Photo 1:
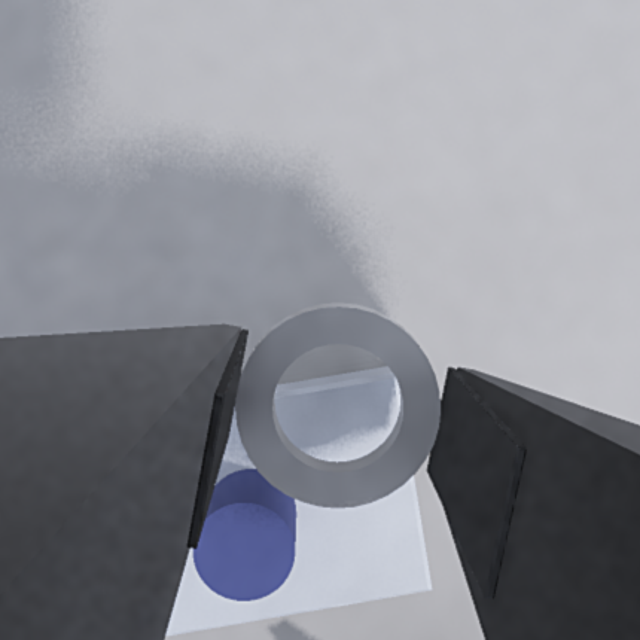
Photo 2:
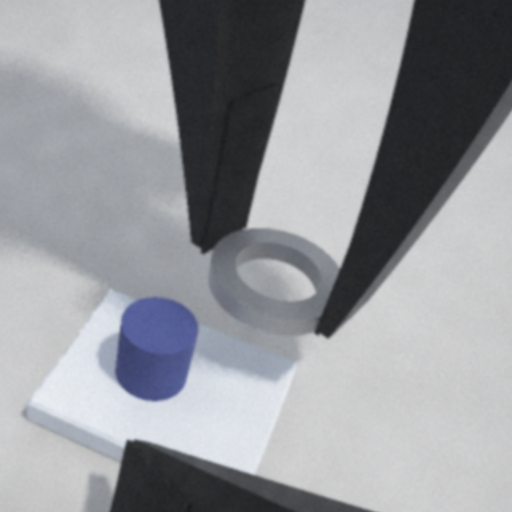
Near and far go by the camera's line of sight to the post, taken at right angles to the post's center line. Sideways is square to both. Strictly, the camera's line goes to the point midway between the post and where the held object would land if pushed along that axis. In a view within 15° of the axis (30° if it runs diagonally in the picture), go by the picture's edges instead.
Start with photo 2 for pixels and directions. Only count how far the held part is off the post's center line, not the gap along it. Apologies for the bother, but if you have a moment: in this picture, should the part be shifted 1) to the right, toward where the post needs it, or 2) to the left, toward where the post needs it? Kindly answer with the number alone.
2

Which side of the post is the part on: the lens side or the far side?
the far side

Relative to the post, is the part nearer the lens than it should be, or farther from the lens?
Farther
